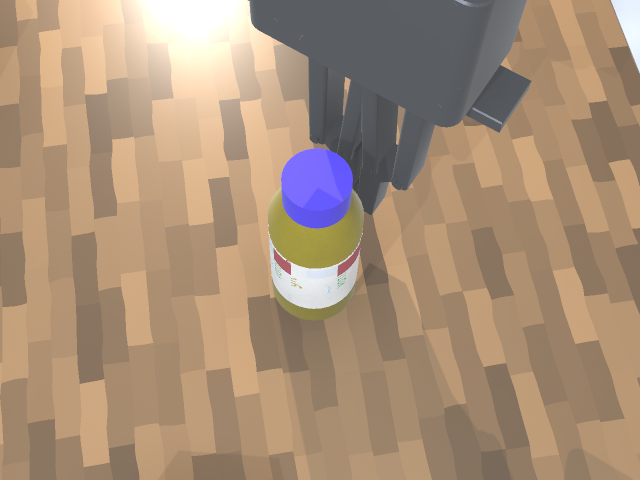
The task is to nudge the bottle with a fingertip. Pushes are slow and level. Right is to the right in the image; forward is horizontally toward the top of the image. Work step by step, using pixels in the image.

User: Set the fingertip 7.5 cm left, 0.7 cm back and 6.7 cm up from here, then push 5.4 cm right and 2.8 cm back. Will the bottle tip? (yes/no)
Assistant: Center of mass: [315, 241]
Path: [187, 128] to [319, 188]
The push is 9.2 cm up, and the edge of the base is 2.0 cm past the center of mass.
Tipping takes table friction over about 0.2, and most tables have more.
Answer: yes
